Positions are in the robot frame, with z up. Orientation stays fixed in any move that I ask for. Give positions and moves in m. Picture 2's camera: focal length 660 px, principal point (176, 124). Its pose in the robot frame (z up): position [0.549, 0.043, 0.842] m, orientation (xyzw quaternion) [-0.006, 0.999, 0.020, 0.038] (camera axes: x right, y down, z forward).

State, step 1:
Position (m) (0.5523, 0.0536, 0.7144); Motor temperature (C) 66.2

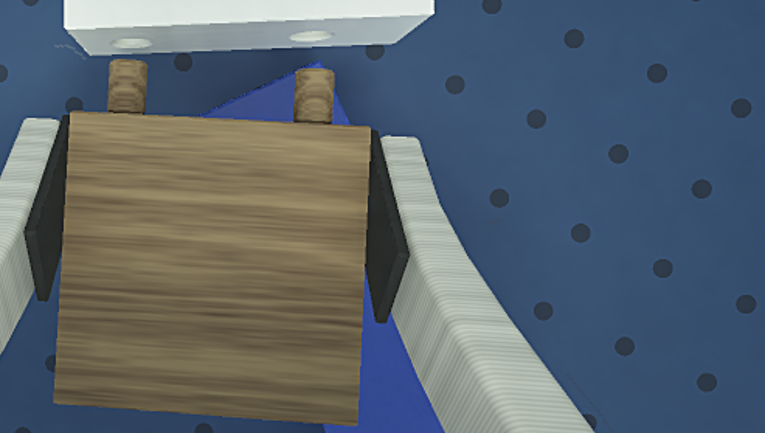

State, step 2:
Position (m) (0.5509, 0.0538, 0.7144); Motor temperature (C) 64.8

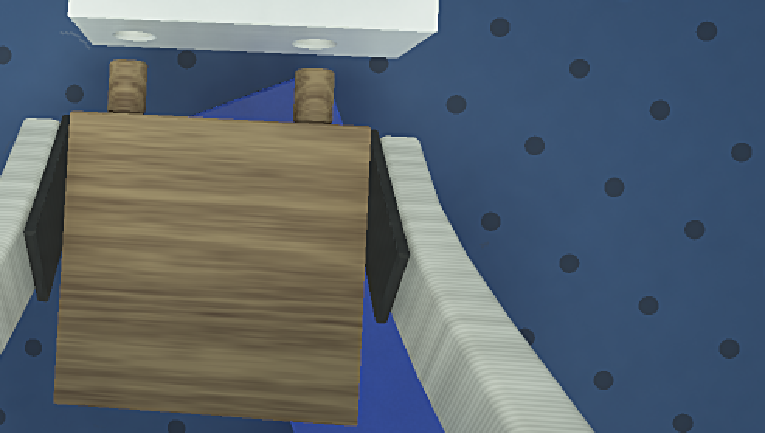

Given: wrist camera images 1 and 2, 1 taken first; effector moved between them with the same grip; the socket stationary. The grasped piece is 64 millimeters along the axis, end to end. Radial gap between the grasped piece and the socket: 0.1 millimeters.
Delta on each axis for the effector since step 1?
(-0.0014, 0.0002, 0.0000)
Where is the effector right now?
(0.5509, 0.0538, 0.7144)
